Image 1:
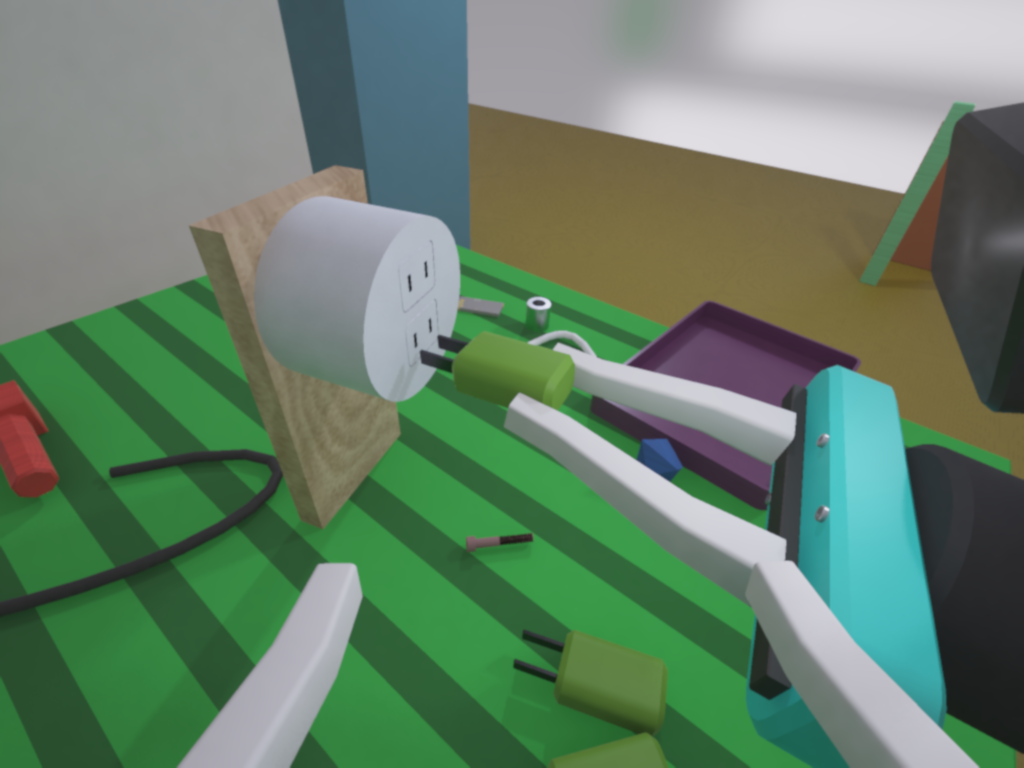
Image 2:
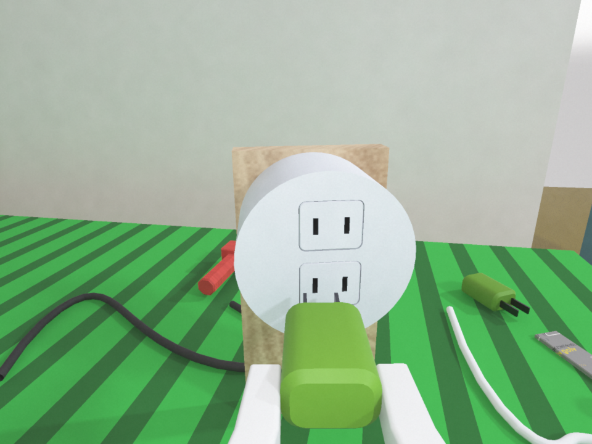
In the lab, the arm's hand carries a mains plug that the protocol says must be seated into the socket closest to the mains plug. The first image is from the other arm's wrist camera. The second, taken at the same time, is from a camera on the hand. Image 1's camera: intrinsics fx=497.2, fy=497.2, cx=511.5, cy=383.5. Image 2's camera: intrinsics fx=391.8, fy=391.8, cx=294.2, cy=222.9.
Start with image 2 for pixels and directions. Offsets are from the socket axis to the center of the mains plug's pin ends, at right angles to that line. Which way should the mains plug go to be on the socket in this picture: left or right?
right
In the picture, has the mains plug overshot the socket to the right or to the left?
It has overshot to the left.
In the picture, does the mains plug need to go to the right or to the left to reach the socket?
It needs to go to the right.
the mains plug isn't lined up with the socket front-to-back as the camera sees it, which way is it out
back, away from the camera
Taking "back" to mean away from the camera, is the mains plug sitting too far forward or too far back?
too far back
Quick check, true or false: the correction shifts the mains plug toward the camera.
True
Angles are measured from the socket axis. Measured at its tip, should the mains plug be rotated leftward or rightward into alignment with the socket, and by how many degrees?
Leftward, 5°
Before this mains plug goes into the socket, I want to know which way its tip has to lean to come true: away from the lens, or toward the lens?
Toward the lens
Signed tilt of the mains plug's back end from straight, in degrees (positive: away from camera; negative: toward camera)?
-5°
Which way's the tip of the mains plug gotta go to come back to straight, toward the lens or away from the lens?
Toward
